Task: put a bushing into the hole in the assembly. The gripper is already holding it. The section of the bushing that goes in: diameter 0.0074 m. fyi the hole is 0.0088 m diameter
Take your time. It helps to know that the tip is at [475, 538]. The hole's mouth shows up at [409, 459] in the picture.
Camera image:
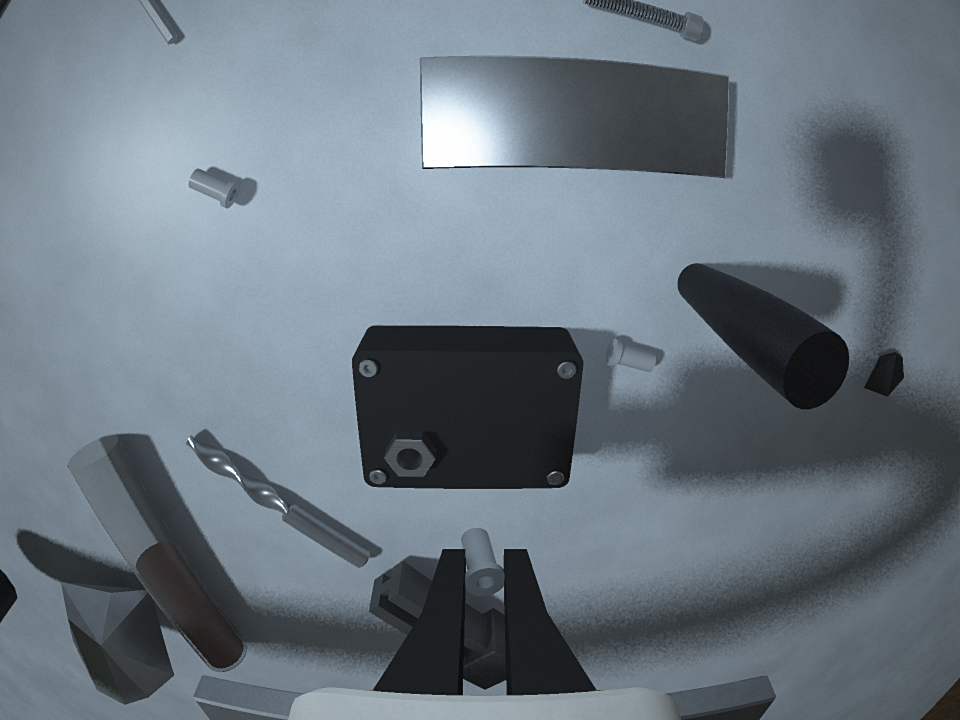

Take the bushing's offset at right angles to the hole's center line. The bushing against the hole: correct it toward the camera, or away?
away
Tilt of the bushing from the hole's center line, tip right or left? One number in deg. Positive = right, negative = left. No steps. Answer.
-8
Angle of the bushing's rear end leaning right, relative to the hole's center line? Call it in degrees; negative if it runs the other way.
8
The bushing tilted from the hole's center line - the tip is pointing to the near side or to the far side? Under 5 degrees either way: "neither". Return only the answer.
neither
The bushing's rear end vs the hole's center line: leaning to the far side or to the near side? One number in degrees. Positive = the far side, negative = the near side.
-1
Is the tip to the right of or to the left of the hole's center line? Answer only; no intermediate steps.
Right
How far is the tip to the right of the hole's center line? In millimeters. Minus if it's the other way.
21
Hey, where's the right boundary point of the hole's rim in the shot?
[422, 460]
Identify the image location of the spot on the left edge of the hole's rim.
[396, 458]
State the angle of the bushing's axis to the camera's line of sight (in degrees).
43 degrees
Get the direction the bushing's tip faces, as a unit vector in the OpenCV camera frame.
[-0.17, -0.38, 0.91]
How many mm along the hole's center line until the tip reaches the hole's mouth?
40 mm
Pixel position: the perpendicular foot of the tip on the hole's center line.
[396, 542]
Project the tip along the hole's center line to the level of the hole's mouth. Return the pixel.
[473, 454]
